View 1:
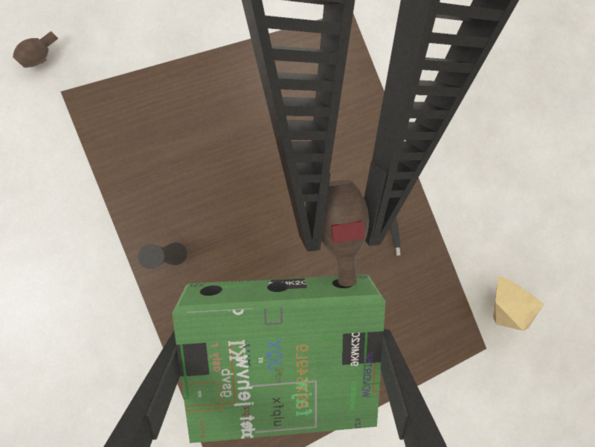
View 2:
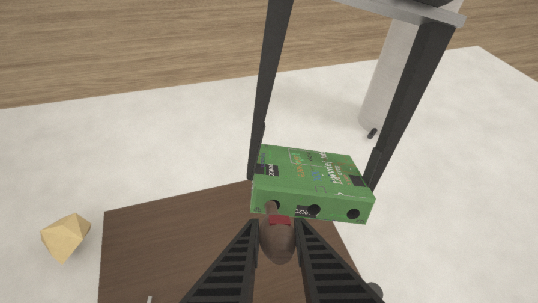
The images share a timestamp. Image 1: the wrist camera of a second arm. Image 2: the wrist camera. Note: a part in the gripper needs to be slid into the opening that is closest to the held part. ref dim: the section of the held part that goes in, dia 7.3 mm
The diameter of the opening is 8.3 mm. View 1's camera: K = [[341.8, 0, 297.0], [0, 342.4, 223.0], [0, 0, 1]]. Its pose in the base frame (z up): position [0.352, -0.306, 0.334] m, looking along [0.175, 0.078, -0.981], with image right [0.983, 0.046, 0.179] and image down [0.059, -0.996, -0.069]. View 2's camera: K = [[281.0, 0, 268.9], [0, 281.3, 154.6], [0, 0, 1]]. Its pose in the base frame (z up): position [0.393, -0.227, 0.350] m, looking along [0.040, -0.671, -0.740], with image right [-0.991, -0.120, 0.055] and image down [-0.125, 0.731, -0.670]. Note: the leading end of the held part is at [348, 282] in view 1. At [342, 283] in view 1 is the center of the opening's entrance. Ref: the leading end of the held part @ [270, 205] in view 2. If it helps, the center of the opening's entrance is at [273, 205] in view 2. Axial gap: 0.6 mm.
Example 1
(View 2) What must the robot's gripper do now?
Tilt the part's back end 6.2 degrees to the left and 2.7 degrees nearer to the camera, pivoting on its leading end. Move the part 2 mm to the right and 1 mm further from the camera. Then guide it straight in.
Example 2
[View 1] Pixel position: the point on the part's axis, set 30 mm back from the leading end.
[340, 207]
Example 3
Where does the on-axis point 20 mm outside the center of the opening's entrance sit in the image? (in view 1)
[344, 234]
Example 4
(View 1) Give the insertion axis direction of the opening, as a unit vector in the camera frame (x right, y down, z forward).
[0.01, 0.96, 0.29]
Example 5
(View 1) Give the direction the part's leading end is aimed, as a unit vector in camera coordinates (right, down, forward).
[0.13, 0.95, 0.27]
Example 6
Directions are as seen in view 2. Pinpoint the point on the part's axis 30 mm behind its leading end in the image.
[278, 243]
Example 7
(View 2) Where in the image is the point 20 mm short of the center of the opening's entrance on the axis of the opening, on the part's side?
[274, 228]
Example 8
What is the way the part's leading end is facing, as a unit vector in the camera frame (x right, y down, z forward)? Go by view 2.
[-0.14, -0.49, 0.86]
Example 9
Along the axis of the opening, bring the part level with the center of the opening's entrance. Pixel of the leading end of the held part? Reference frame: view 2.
[270, 204]
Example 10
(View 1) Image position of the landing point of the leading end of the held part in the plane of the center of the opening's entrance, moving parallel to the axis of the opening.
[348, 283]
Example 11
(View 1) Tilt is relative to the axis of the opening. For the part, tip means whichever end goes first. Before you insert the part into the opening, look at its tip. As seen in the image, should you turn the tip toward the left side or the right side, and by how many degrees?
The left side, 6.7 degrees
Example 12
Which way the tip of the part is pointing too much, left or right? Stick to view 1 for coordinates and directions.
It points too much to the right.
